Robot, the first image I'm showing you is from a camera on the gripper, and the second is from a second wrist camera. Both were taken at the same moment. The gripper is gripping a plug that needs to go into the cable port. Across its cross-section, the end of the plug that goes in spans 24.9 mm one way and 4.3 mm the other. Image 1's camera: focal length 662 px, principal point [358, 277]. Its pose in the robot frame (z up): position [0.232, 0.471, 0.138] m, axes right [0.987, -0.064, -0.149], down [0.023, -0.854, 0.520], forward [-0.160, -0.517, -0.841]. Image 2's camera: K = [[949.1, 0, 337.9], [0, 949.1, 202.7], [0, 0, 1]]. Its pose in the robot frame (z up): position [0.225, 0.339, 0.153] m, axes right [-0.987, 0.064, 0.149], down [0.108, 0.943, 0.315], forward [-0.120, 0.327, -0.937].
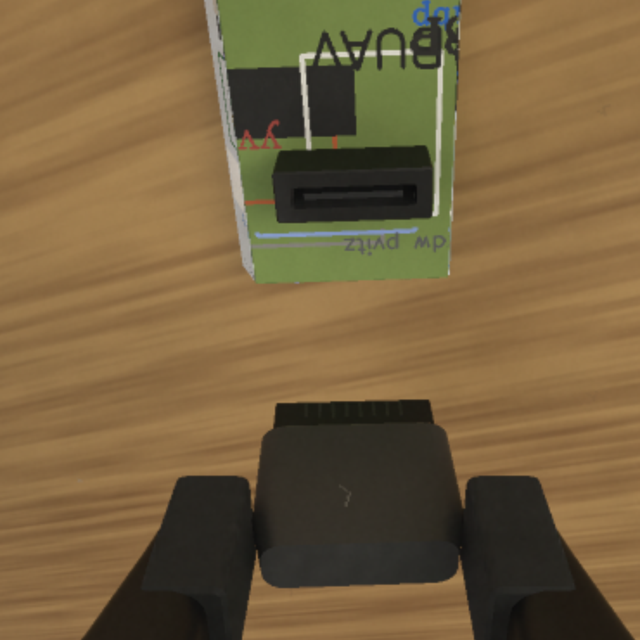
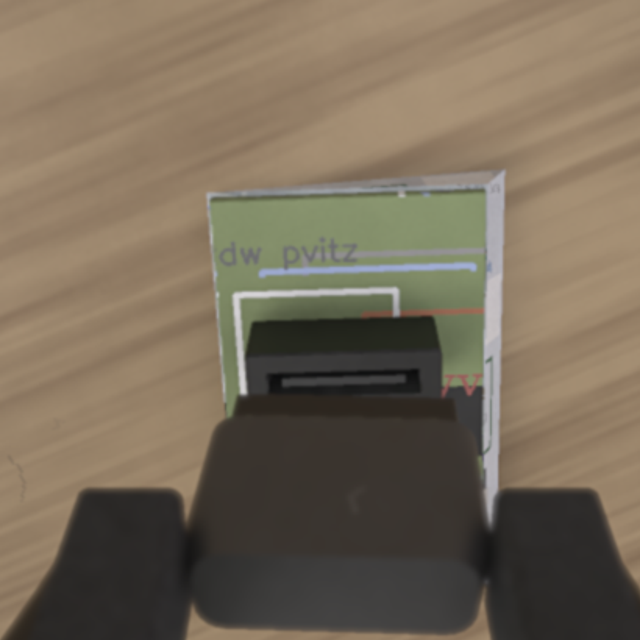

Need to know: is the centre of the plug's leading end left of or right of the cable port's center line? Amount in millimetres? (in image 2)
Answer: 0 mm
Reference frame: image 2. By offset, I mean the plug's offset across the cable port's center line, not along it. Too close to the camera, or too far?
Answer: Too close.
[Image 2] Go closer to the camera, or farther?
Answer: Farther.
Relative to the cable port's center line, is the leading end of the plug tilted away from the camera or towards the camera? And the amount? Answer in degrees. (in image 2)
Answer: towards, 1°
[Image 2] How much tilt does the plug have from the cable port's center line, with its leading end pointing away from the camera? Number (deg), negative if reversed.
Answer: -1
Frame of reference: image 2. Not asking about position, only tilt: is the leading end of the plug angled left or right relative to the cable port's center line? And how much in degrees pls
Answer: right, 2°
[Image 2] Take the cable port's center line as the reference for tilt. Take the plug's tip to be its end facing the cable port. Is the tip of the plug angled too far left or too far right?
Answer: Too far right
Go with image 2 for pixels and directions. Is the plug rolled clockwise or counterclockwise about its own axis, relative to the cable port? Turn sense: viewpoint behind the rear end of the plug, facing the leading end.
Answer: clockwise
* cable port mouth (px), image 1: [353, 196]
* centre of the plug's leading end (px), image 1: [353, 410]
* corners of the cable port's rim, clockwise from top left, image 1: [289, 188], [416, 184], [416, 205], [291, 209]
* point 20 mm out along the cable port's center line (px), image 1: [353, 244]
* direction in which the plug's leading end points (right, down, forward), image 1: [-0.04, -0.50, 0.87]
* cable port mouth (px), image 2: [343, 383]
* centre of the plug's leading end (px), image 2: [345, 410]
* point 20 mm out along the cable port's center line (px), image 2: [344, 454]
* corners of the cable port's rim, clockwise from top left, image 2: [265, 373], [421, 368], [421, 393], [266, 398]
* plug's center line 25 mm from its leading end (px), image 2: [336, 564]
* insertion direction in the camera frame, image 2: [0.00, -0.32, 0.95]
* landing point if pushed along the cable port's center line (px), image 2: [344, 272]
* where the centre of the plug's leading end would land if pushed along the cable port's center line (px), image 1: [353, 279]
